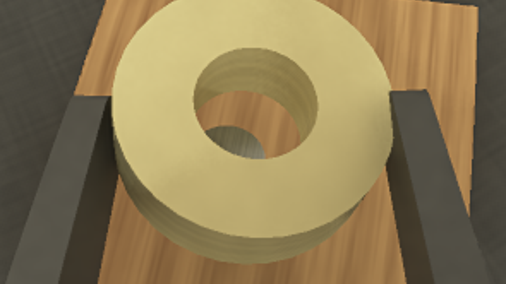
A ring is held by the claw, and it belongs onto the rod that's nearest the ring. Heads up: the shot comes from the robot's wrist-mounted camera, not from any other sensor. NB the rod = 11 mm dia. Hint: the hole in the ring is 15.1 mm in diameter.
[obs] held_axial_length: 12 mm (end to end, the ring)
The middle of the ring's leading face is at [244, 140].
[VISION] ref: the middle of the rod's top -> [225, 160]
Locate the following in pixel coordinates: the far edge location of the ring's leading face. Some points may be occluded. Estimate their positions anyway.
[230, 31]
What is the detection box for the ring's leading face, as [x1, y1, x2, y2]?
[115, 31, 370, 264]
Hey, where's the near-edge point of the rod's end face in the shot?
[230, 197]
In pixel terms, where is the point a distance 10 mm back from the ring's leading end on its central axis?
[253, 109]
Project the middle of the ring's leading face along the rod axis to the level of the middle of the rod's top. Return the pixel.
[246, 156]
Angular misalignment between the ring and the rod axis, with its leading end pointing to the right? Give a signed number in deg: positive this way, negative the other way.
-9
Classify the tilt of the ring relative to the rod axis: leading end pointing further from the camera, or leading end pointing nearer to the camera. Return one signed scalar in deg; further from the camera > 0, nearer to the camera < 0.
+2
